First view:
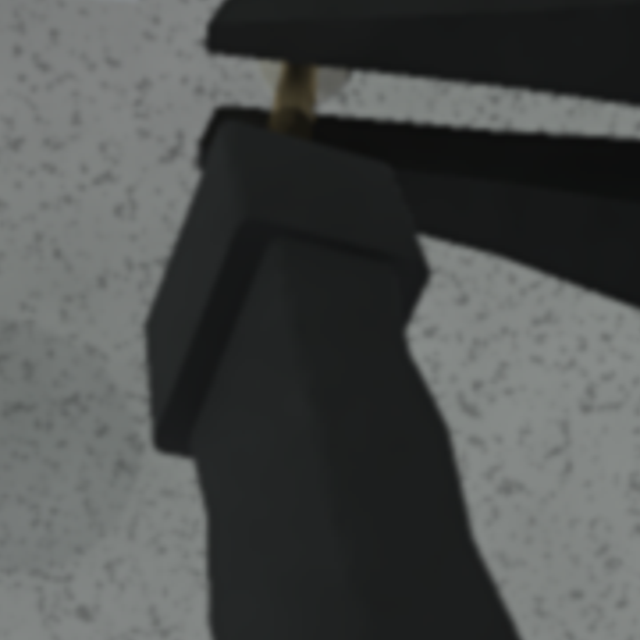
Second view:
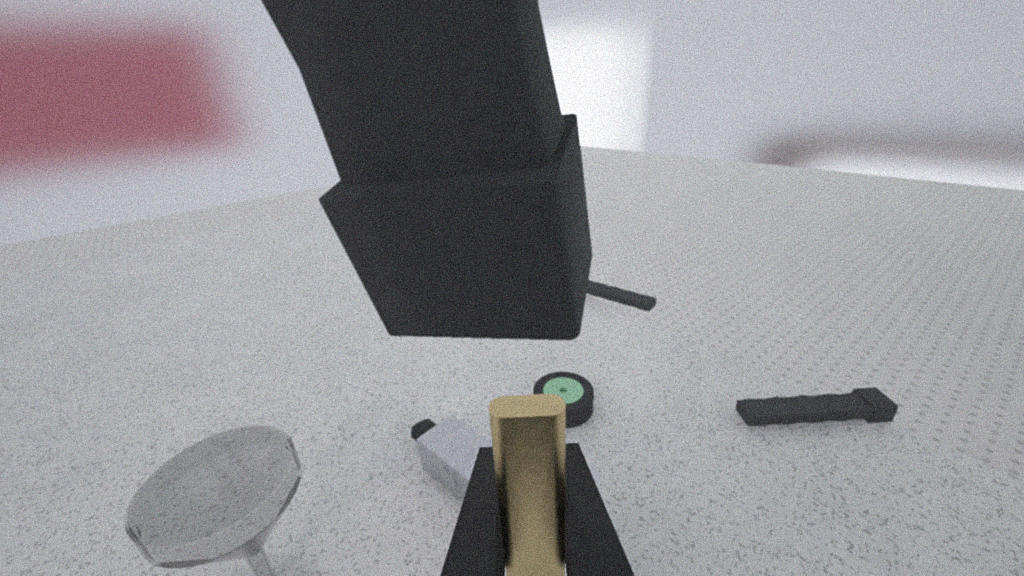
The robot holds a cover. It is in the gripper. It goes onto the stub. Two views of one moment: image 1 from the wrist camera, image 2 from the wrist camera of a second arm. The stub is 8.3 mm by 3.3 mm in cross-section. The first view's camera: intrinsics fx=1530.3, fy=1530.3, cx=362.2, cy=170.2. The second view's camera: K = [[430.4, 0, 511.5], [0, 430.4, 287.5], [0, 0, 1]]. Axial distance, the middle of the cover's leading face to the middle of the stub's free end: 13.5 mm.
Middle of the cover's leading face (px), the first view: (266, 248)
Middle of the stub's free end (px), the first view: (287, 157)
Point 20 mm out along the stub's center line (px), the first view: (273, 249)
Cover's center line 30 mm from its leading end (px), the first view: (328, 536)
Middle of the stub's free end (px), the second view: (526, 405)
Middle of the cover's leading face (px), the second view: (494, 293)
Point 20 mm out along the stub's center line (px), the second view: (517, 228)
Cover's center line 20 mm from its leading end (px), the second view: (427, 62)
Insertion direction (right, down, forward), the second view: [0.06, 0.89, 0.46]
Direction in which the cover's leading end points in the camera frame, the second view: [0.20, 0.78, 0.60]
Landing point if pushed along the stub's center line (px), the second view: (503, 402)
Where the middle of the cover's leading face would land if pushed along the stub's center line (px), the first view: (276, 187)
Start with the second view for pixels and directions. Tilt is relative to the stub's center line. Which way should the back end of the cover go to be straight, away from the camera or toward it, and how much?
Away from the camera, 10.0 degrees.
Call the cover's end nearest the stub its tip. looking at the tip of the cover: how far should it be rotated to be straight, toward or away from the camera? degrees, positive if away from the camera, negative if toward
-10.0°
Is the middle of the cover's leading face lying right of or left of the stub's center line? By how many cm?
Left, 0.2 cm
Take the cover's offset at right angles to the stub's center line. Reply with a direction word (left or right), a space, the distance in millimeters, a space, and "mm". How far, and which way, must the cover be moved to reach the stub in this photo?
right 2 mm
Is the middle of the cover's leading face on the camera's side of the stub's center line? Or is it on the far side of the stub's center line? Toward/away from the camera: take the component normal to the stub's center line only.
Far side
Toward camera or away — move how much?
1 mm toward the camera.
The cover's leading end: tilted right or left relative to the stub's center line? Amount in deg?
Right, 8.9 degrees
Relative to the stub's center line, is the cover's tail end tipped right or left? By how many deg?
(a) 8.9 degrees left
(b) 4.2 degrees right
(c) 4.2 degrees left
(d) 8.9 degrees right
a
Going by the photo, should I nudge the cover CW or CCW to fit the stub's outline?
Nudge it 15.2° CCW.
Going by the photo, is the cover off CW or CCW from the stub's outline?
It's off 15.2° CW.
